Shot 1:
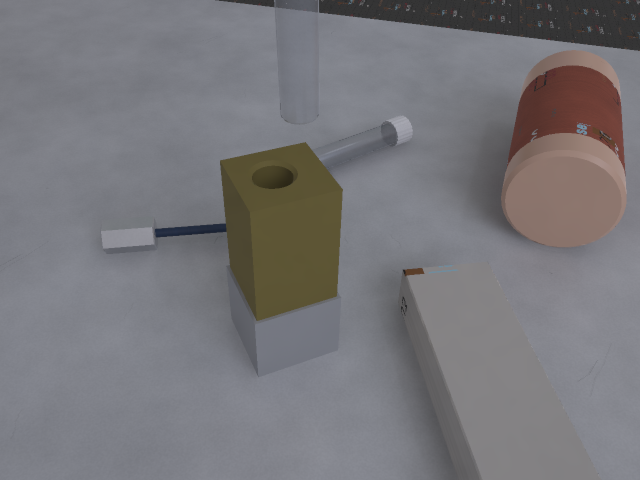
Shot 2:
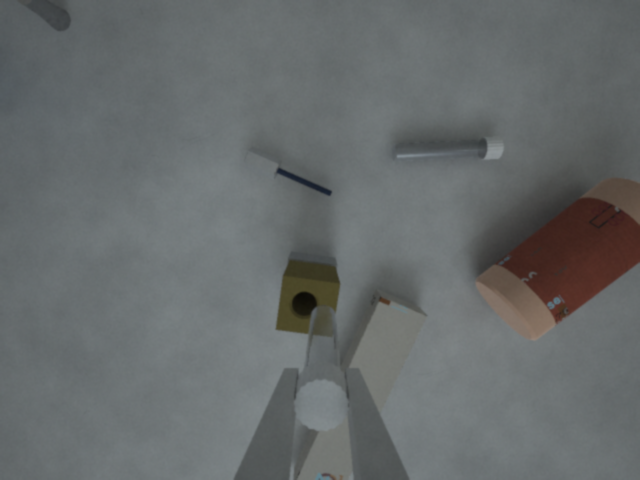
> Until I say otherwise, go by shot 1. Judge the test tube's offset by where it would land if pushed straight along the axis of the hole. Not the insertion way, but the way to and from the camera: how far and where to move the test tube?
4.5 mm closer to the camera
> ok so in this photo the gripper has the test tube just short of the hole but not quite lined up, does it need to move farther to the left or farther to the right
farther to the left
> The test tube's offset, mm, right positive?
8.8 mm
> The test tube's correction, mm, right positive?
-8.8 mm
